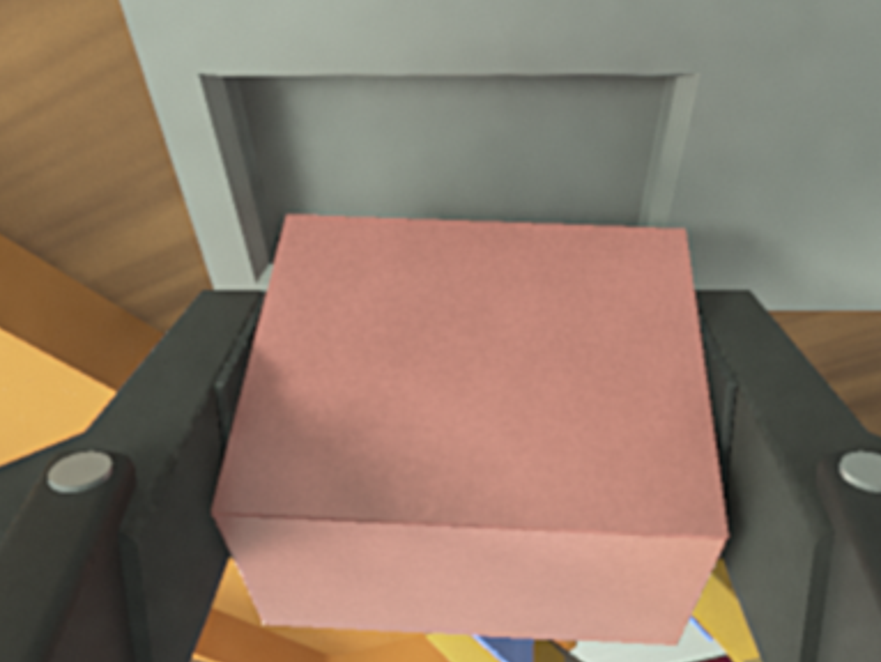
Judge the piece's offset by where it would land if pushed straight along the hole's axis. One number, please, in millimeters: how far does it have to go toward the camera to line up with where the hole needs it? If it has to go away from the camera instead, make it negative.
+12 mm
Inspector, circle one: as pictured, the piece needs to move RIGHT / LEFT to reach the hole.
Left
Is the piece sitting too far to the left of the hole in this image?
No
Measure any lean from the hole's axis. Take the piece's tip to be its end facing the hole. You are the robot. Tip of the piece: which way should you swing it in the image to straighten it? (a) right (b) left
b
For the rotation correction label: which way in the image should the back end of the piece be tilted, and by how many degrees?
Right, 3°
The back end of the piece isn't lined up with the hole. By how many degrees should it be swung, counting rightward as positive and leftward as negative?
+3°
